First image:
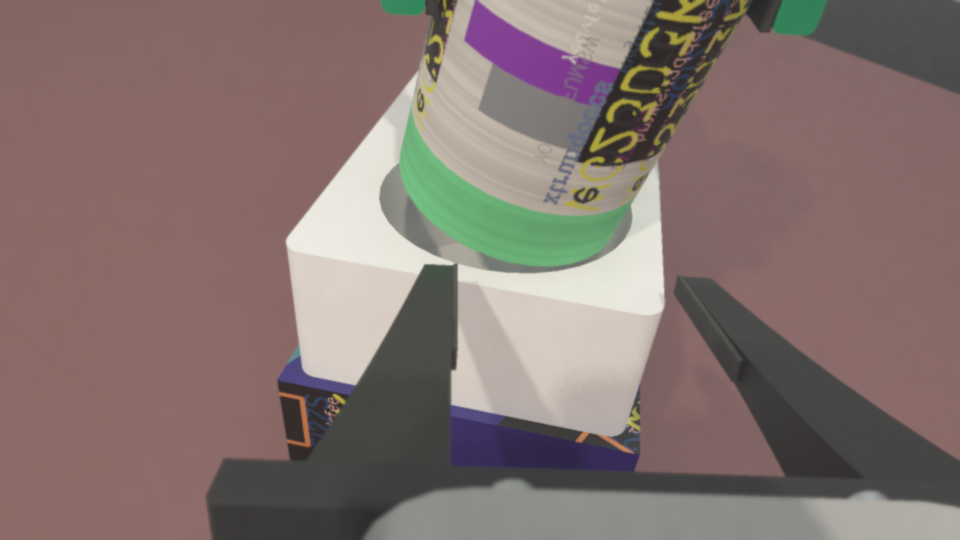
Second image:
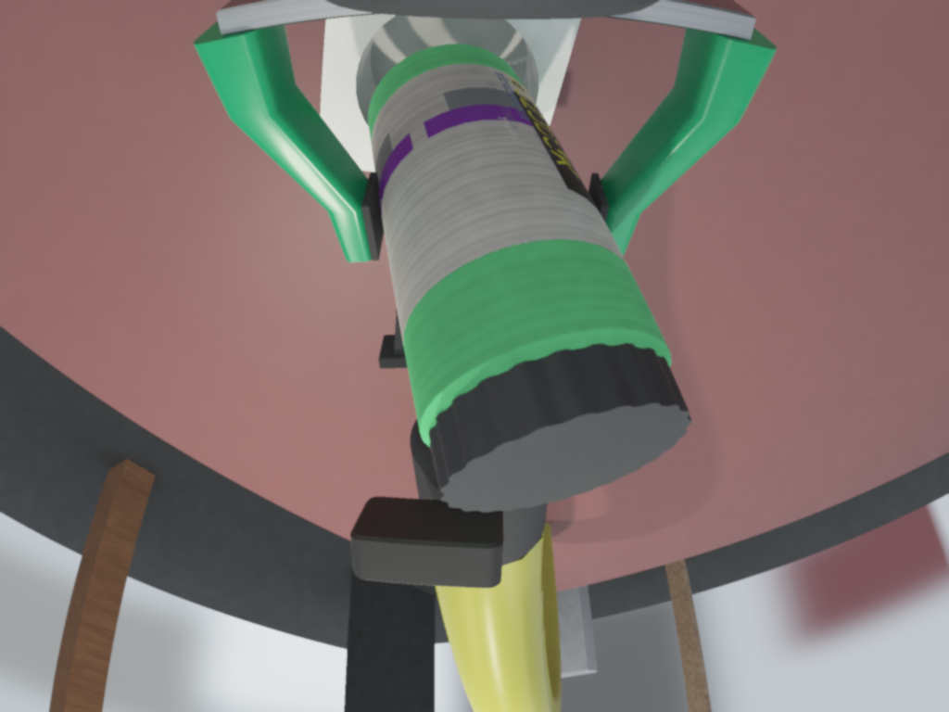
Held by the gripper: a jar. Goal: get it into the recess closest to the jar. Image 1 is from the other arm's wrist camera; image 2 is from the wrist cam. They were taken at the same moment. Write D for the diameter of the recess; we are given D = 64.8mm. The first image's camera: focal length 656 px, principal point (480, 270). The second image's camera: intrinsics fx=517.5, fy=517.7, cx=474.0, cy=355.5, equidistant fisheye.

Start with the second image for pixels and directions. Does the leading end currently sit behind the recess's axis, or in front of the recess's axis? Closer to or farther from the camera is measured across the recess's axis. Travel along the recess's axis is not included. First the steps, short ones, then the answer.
The second image: leading end at (447, 112), recess at (446, 88)
The first image: leading end at (509, 186), recess at (506, 196)
Let g be the gap along the axis, d the offset away from the second image's camera, and s the offset to the right in the second image
s ≈ 0.5 mm
In the second image it looks 8.5 mm out along the axis: 0.32 g + 0.95 d = 8.5
In the first image it looks 2.4 mm out along the axis: 0.86 g - 0.51 d = 2.4
Solving: g = 6.7 mm, d = 6.7 mm
Final answer: behind
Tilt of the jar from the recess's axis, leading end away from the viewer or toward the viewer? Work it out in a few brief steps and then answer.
Leading end at (447, 112)
50 mm back along its center line: (480, 202)
If it were straight, that would be at (443, 179)
The difference has a component of 24.0 px away from the viewer
At about 3.13 px/mm, that's 24.0 / 3.13 = 7.7 mm
Its tail end leans asin(7.7 / 50) = 9° that way, so its leading end points toward the viewer
Final answer: toward
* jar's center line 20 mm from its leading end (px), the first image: (536, 119)
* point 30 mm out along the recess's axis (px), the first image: (519, 84)
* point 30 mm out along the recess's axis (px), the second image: (445, 119)
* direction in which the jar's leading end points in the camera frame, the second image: [-0.22, -0.83, 0.51]
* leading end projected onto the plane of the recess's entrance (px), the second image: (447, 105)
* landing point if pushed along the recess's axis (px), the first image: (506, 210)
